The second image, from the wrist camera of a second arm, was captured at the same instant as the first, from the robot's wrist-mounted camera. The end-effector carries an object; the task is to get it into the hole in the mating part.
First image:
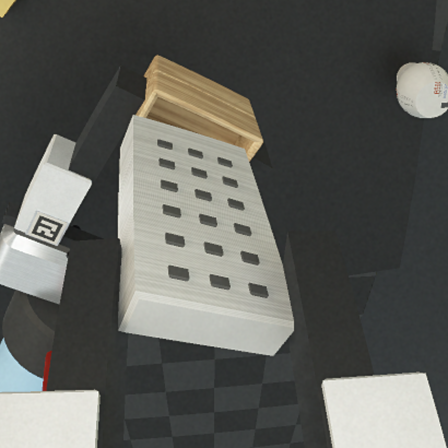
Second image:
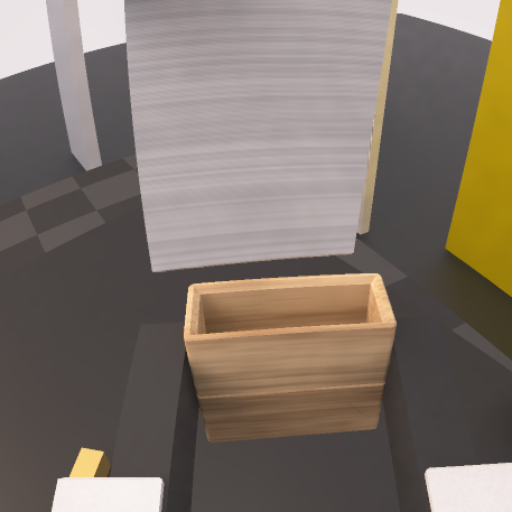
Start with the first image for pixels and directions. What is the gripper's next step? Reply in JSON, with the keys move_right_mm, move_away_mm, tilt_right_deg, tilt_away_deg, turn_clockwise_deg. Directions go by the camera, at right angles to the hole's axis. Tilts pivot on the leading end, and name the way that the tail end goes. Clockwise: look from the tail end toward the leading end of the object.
{"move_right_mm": 6.3, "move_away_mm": 5.2, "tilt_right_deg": -2, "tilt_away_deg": -2, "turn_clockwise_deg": 6}
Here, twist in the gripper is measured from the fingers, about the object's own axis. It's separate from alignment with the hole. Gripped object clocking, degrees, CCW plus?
-24.6°
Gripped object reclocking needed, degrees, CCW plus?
+24.6°
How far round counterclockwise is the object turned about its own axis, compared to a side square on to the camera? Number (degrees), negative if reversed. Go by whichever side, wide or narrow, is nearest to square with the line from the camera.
-29.5
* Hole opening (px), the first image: [198, 135]
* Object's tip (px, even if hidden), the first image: [183, 145]
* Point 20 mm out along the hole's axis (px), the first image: [201, 160]
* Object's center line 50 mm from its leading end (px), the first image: [196, 232]
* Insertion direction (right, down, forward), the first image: [-0.12, -0.76, 0.64]
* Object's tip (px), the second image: [250, 246]
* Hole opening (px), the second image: [288, 302]
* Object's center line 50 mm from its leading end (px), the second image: [255, 19]
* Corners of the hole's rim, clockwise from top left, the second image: [199, 289], [371, 279], [383, 317], [196, 330]
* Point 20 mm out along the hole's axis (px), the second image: [287, 232]
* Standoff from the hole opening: 16 mm
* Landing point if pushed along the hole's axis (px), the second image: [254, 302]
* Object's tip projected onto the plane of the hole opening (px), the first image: [181, 125]
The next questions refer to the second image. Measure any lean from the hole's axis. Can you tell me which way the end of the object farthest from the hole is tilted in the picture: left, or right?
Right
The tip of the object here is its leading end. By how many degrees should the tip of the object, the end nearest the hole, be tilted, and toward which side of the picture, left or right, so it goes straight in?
2.7° to the right
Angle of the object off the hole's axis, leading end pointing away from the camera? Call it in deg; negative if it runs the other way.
0.0
